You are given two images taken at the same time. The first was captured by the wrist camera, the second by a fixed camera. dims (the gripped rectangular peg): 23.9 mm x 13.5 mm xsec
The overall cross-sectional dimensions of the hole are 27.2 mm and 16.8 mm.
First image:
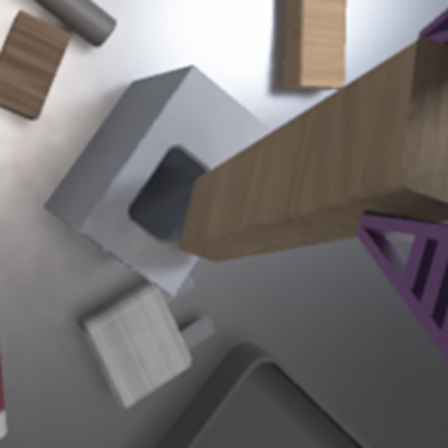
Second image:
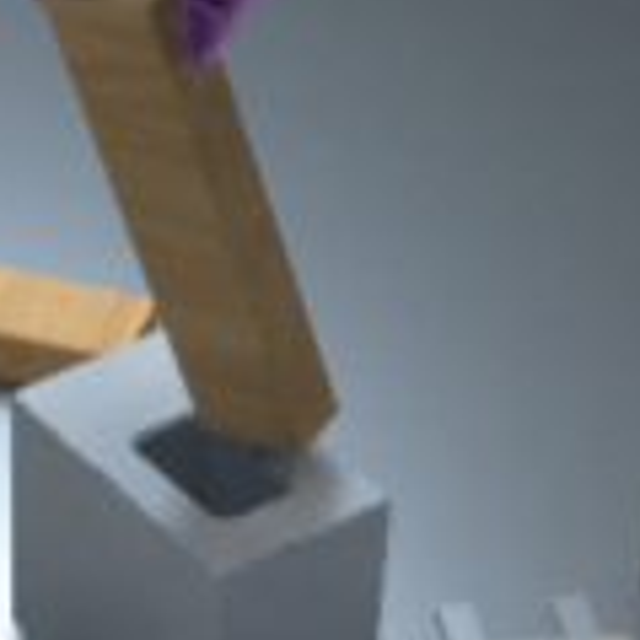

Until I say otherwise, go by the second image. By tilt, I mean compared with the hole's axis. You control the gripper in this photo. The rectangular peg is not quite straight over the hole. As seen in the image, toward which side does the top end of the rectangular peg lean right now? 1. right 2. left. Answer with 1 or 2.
2

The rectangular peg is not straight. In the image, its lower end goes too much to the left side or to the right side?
right

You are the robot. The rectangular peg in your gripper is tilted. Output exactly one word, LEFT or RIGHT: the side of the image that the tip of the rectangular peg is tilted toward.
RIGHT

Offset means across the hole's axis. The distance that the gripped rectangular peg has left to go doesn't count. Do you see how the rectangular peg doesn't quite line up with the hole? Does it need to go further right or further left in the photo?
It needs to go further left.

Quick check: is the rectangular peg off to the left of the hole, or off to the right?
It's off to the right.

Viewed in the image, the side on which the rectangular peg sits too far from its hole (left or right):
Right

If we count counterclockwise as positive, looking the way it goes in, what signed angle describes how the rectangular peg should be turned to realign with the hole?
-15.5°

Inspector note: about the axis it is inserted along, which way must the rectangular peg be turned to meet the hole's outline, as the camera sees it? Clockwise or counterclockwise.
clockwise

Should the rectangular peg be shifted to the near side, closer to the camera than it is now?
Yes

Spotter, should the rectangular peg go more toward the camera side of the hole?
Yes
